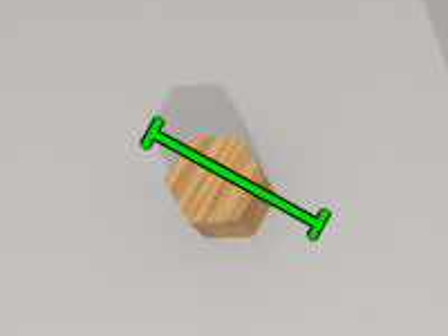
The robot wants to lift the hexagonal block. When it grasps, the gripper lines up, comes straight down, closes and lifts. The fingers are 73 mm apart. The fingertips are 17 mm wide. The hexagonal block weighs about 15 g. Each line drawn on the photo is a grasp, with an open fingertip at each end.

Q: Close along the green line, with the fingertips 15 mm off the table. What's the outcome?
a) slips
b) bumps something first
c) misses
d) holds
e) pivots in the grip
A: d
